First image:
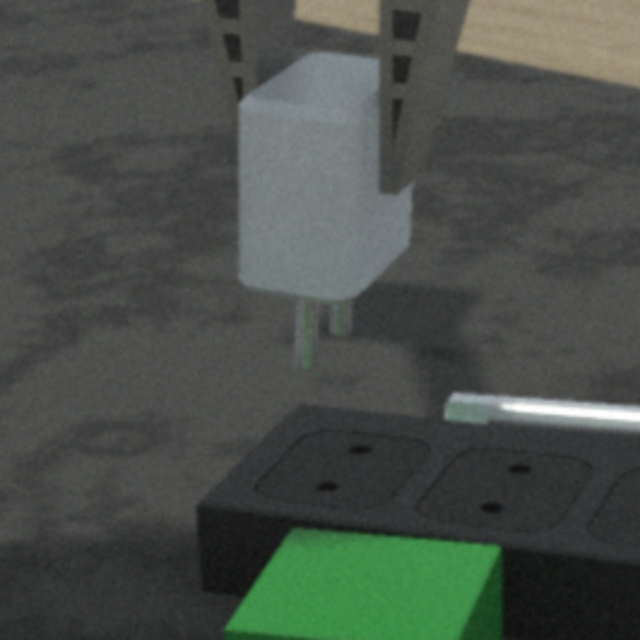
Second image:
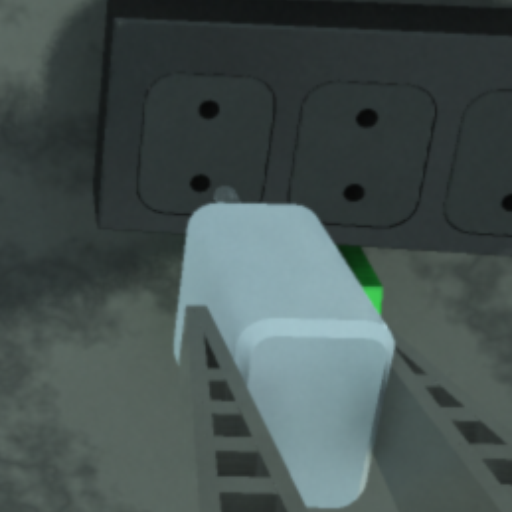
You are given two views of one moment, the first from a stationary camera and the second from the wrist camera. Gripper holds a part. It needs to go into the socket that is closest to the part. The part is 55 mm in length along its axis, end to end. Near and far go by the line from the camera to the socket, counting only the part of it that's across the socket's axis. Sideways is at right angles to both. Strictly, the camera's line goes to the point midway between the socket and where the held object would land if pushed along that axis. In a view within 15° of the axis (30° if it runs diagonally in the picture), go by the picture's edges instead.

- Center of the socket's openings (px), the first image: (344, 468)
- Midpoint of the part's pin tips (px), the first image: (323, 350)
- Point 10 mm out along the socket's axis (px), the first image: (342, 423)
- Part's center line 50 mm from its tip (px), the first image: (330, 104)
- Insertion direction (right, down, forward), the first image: [0.06, 0.89, 0.45]
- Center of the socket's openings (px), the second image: (204, 147)
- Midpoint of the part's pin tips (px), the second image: (218, 233)
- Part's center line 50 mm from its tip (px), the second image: (296, 403)
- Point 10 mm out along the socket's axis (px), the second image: (211, 167)
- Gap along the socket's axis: 28.2 mm
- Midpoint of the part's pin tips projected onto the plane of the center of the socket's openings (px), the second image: (197, 169)
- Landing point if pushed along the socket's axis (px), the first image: (329, 479)
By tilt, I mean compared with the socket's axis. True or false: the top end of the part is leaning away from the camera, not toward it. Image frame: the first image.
False
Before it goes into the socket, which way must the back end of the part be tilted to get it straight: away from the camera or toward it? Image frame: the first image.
The back end must be tilted 3° away from the camera.
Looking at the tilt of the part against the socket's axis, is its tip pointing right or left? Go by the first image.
Left
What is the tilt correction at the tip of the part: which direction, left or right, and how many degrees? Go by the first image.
Right, 4°
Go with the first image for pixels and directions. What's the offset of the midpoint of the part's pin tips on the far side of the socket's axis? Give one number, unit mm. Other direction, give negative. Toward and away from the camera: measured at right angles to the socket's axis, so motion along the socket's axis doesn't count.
-5.0
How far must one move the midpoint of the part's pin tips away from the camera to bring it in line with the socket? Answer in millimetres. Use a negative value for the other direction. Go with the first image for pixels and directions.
+5.0
